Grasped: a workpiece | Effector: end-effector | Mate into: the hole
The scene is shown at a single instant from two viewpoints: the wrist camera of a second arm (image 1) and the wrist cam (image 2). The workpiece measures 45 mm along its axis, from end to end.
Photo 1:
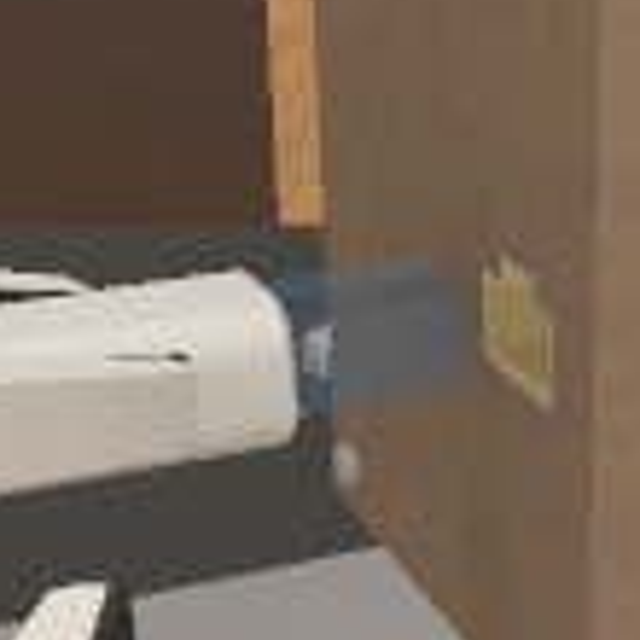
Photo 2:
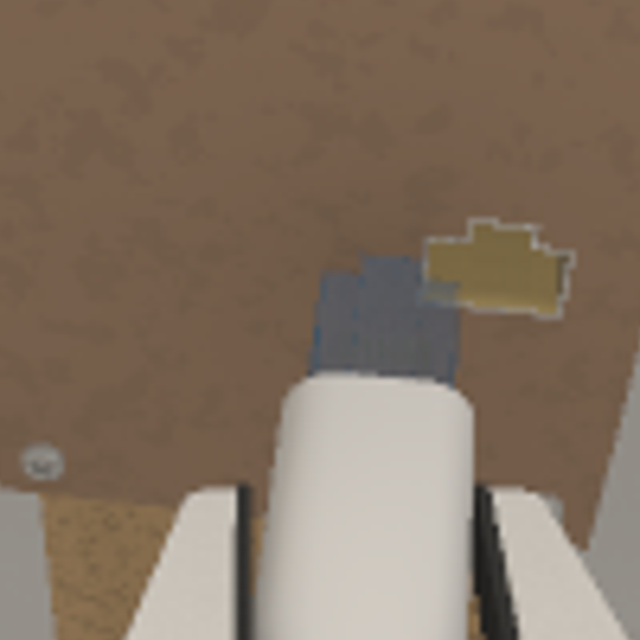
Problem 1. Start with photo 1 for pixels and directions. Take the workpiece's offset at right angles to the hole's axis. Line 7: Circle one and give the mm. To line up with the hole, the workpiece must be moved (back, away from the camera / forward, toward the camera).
Forward, toward the camera, 8.9 mm
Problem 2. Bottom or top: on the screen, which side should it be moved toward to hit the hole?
bottom
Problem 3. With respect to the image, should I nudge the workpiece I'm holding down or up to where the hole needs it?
down
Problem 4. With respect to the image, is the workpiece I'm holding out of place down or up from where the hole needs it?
up
